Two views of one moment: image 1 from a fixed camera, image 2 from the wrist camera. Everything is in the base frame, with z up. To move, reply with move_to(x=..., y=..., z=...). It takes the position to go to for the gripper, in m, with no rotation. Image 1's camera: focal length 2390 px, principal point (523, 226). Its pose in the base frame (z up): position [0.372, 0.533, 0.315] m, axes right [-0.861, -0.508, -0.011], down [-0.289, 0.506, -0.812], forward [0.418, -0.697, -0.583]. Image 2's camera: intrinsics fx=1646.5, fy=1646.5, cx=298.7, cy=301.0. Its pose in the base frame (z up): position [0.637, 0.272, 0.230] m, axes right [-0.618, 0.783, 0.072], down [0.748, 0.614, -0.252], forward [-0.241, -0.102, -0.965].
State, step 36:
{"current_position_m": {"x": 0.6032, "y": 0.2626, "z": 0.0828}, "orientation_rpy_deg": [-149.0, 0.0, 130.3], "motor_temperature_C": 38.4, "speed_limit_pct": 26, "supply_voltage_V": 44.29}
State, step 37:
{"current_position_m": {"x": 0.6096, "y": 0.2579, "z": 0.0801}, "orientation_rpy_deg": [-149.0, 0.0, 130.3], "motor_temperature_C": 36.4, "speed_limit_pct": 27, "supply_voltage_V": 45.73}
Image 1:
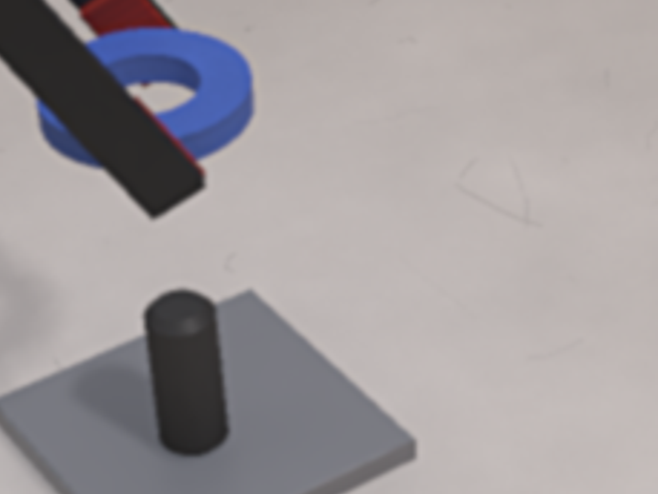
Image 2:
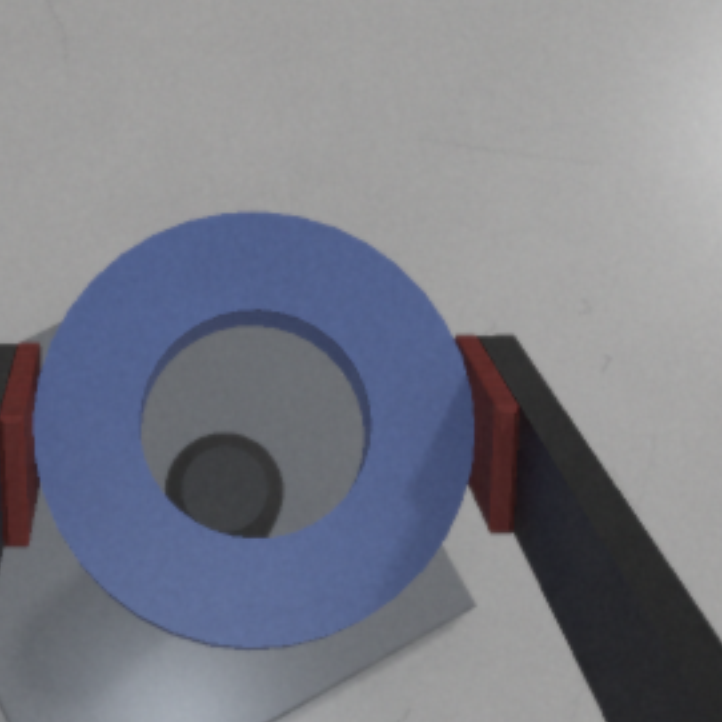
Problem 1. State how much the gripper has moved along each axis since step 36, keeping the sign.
{"x": 0.0064, "y": -0.0047, "z": -0.0027}

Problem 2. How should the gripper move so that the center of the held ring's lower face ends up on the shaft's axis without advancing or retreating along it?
move_to(x=0.6093, y=0.2560, z=0.0801)

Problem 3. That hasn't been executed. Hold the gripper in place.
move_to(x=0.6096, y=0.2579, z=0.0801)

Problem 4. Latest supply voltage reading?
45.73 V
